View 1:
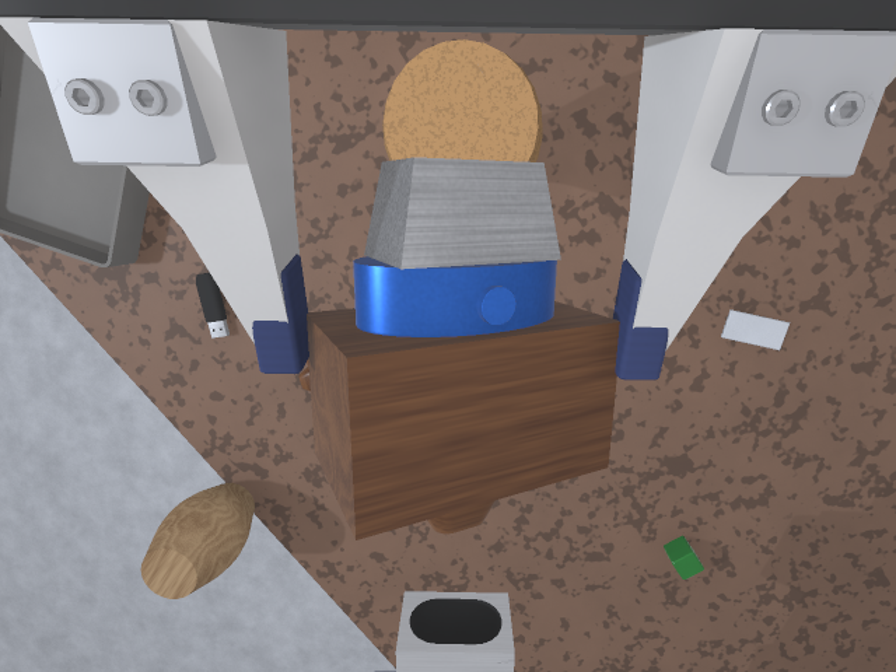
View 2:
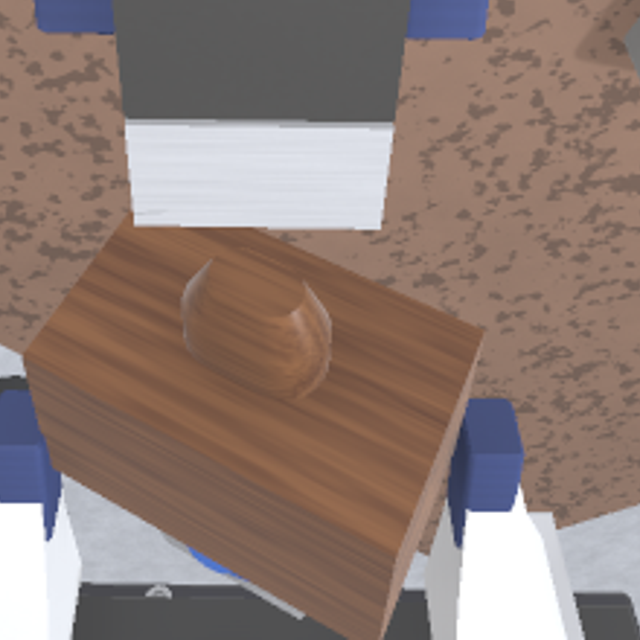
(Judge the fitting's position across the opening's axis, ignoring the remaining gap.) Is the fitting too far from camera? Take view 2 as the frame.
Yes

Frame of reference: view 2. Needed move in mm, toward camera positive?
1.9 mm
